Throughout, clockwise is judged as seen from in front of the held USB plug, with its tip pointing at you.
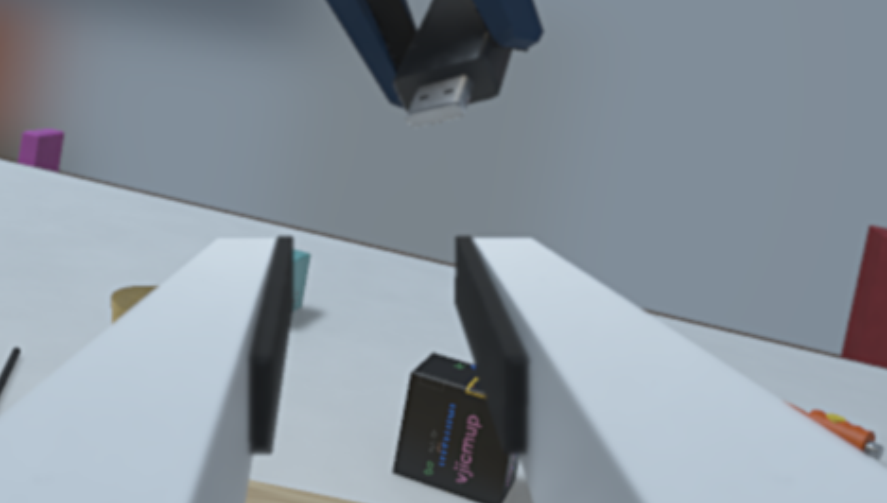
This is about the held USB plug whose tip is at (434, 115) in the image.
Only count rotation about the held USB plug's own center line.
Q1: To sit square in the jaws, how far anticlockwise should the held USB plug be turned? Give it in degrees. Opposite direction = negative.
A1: 17.1
